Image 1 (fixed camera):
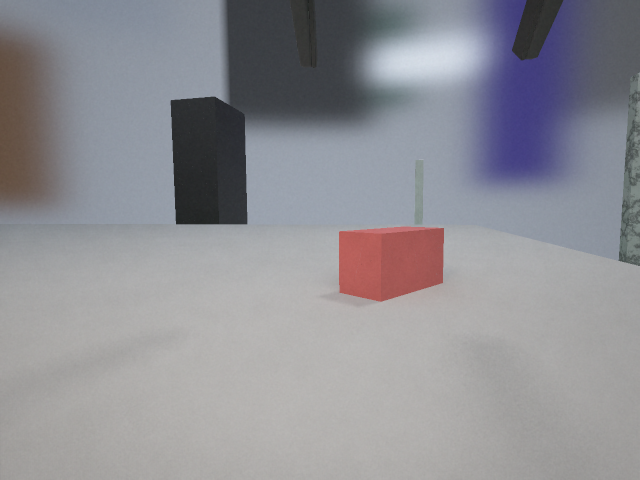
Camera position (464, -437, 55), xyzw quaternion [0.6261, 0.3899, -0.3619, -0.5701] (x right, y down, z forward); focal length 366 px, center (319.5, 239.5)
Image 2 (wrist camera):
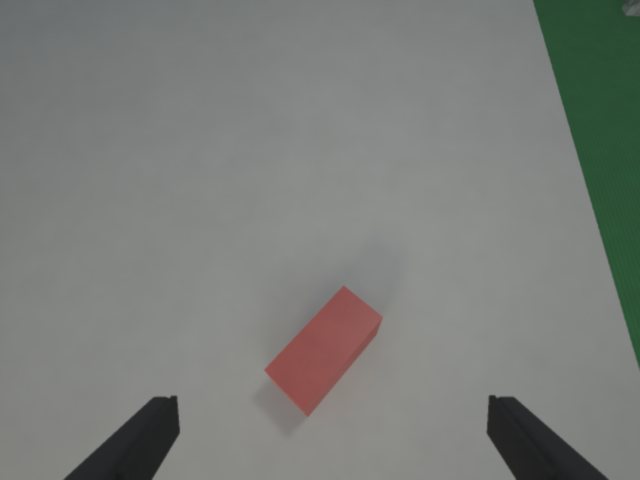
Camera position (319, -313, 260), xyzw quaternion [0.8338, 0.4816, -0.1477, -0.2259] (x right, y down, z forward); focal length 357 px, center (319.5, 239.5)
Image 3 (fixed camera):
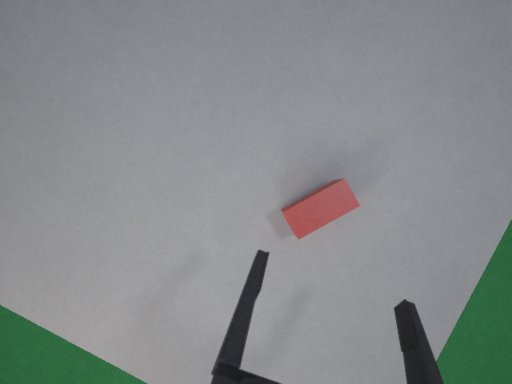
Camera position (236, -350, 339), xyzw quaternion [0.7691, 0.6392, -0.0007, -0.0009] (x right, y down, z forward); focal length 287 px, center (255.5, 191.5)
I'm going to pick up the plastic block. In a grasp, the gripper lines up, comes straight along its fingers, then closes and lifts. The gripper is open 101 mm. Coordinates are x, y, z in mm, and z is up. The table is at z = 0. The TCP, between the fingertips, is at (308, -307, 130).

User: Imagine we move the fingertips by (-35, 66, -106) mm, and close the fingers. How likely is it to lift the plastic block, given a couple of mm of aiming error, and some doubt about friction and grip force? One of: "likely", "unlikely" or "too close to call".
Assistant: unlikely

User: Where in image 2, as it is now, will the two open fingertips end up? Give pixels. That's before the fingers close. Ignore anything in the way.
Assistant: (315, 326) and (466, 325)

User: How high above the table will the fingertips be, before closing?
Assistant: 25 mm

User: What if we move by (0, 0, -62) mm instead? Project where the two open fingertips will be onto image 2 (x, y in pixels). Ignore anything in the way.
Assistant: (226, 426) and (438, 427)

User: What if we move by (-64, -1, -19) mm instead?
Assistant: (149, 284) and (369, 282)

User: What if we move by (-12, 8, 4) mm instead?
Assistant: (188, 366) and (485, 365)

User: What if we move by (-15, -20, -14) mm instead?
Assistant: (127, 407) and (401, 407)

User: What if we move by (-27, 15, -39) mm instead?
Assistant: (222, 349) and (438, 348)

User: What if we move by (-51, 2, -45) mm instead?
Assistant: (184, 324) and (385, 323)

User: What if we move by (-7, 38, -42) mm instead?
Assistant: (284, 363) and (503, 362)
